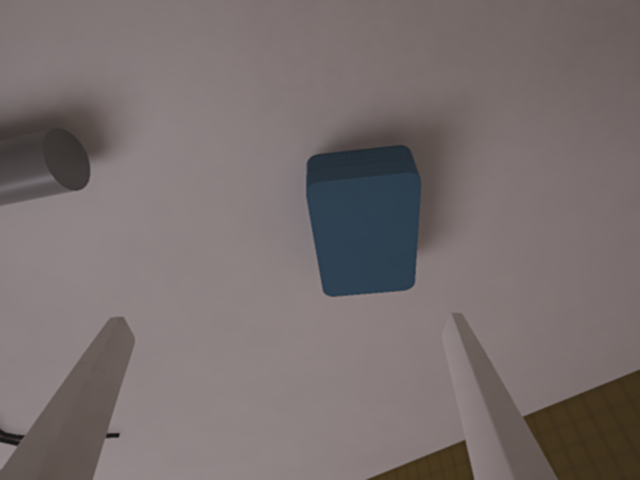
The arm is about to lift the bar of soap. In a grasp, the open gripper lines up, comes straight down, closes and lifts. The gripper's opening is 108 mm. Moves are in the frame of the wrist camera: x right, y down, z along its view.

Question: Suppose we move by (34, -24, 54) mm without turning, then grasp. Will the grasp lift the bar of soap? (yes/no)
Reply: no
